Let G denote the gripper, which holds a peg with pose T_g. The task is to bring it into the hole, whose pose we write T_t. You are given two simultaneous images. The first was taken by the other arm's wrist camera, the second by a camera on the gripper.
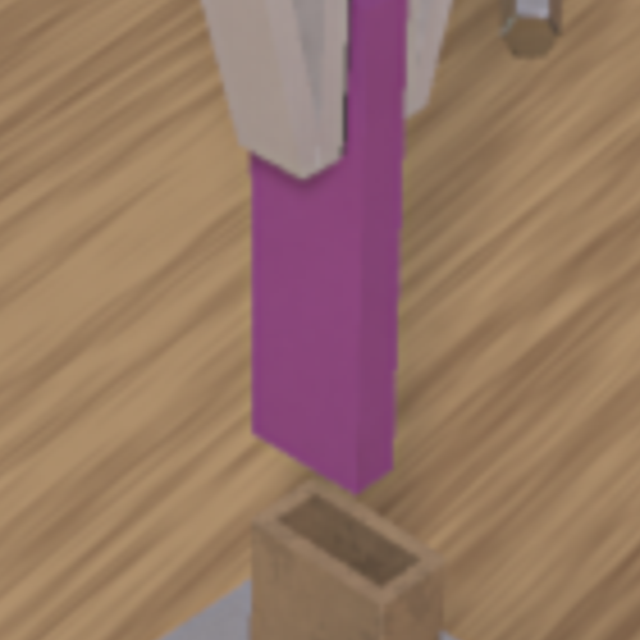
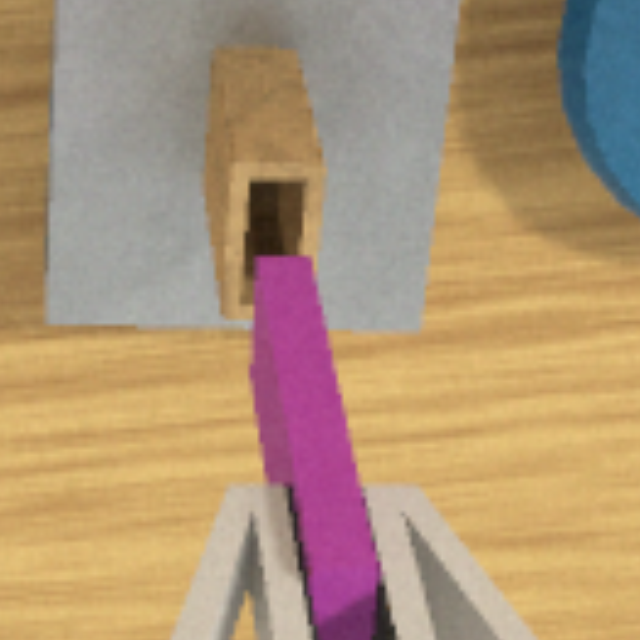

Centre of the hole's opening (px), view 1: (348, 539)
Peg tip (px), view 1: (321, 451)
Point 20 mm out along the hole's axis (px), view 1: (354, 359)
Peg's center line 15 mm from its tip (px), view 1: (323, 312)
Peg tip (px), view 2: (279, 317)
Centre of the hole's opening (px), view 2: (272, 243)
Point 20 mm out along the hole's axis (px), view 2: (293, 349)
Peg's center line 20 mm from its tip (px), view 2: (301, 436)
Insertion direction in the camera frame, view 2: [0.00, -0.50, 0.87]
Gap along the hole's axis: 8.2 mm
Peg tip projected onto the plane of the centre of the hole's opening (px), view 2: (271, 275)
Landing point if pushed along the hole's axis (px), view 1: (319, 522)
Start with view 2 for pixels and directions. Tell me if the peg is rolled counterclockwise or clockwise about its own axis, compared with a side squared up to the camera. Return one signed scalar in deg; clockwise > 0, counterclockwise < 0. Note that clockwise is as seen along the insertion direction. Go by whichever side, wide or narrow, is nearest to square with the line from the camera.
12
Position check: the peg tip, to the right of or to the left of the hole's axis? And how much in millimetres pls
0.6 mm left
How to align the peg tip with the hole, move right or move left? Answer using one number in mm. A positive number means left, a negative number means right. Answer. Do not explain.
-0.6
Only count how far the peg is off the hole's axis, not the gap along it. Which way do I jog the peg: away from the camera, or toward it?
toward
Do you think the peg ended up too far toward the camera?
No
